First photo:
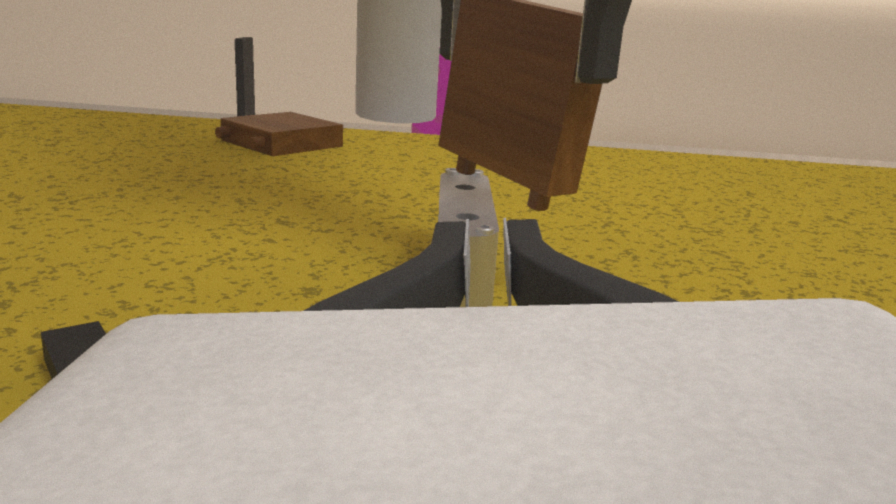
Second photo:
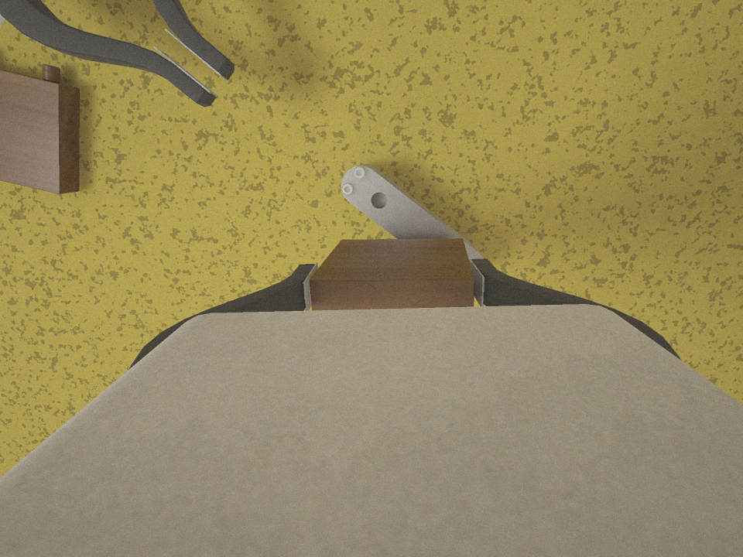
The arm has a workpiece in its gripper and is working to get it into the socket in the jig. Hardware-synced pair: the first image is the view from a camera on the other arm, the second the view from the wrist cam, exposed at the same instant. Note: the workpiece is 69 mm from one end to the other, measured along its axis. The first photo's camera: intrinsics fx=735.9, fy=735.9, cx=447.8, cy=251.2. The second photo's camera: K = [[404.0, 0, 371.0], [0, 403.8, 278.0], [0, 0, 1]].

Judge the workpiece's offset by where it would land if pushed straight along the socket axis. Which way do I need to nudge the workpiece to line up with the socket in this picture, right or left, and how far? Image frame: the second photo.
Right, 4 mm
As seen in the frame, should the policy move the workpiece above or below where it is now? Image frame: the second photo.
Above
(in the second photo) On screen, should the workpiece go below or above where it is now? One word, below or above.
above
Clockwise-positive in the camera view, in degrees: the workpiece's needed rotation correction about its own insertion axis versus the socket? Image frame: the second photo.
39°
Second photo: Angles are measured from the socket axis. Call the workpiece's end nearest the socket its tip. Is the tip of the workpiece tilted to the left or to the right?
The tip is tilted to the right.
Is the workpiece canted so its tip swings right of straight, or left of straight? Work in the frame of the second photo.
Right
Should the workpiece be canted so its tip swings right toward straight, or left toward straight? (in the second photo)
Left
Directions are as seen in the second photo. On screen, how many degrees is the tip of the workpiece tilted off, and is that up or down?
3°, up
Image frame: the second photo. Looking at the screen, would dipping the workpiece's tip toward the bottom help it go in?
Yes
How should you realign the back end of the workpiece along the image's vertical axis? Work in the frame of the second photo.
Tilt it up
